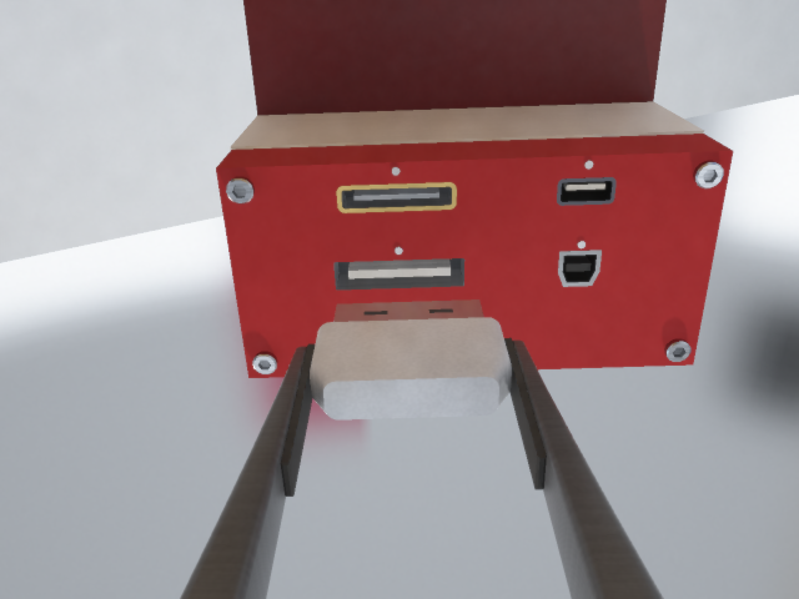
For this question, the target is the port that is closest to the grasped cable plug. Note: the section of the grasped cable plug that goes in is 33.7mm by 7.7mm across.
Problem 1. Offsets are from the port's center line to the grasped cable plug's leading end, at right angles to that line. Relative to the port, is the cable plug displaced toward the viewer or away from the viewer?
Away from the viewer

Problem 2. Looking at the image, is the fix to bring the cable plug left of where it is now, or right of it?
The fix is to bring it left.

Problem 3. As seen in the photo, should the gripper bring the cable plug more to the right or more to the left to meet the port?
It should bring it more to the left.
